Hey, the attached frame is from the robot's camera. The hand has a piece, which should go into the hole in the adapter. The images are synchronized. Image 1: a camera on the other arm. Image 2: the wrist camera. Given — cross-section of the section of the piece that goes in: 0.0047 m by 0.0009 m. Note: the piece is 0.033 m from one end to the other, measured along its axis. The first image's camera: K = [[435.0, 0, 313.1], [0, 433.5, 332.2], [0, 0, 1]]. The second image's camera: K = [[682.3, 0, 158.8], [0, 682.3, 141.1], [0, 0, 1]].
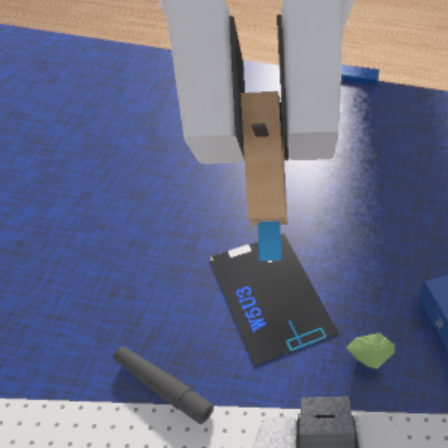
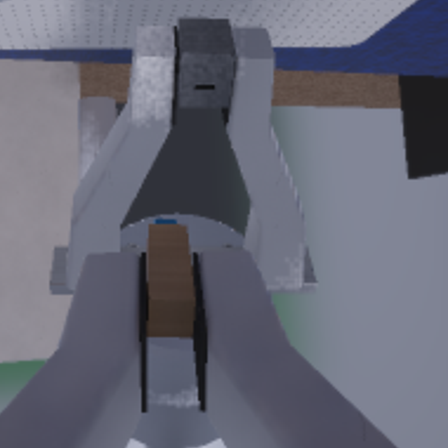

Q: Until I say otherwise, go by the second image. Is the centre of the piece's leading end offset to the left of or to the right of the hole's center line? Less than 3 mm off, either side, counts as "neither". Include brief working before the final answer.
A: Leading end at [165, 220], hole at [204, 87]
Gap along the axis ≈ 40.8 mm
Pushed straight in, it lands at [159, 97]
Its miss has a component of 45.7 px to the left
Scale that way ≈ 4.02 px/mm
Offset = 45.7 / 4.02 = 11.4 mm
=> left
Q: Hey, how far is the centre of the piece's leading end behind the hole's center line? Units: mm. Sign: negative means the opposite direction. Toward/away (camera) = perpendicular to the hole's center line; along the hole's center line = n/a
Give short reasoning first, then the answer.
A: The second image: leading end at [165, 220], hole at [204, 87]
The first image: leading end at [270, 260], hole at [325, 416]
Let g be the gap along the axis, d the offset away from the second image's camera, and s the offset to the right in the second image
s ≈ -11.4 mm
In the second image it looks 26.0 mm out along the axis: 0.61 g + 0.79 d + 0.04 s = 26.0
In the first image it looks 32.2 mm out along the axis: 0.84 g - 0.54 d + 0.09 s = 32.2
Solving: g = 40.8 mm, d = 2.0 mm
=> 2.0
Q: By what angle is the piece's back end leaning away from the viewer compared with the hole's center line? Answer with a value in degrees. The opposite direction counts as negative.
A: -20
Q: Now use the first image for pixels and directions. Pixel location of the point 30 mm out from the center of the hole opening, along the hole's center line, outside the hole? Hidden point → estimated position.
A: [323, 303]
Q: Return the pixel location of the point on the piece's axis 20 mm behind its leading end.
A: [265, 163]
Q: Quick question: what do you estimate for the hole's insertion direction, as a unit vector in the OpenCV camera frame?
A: [0.02, 0.93, 0.38]
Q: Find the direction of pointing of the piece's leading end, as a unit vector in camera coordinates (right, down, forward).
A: [0.05, 1.00, 0.05]
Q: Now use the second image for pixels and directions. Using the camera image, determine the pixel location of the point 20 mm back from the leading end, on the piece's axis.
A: [168, 275]
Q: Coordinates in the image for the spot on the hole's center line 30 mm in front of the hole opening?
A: [215, 172]
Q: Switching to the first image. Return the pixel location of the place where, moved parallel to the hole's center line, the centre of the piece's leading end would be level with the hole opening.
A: [280, 425]
